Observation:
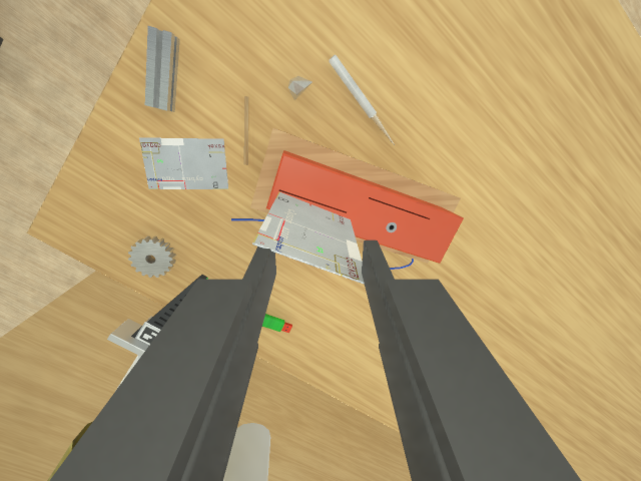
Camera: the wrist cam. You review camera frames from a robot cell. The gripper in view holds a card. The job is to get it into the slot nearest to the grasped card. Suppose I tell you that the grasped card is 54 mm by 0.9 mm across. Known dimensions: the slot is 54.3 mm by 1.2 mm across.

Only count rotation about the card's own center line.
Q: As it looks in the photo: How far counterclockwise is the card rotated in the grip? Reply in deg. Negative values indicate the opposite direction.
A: -22.2

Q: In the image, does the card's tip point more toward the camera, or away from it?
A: Away

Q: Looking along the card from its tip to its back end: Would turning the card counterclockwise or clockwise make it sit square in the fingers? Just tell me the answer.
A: Clockwise

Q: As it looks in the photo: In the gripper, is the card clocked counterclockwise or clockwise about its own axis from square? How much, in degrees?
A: Clockwise, 22.2 deg
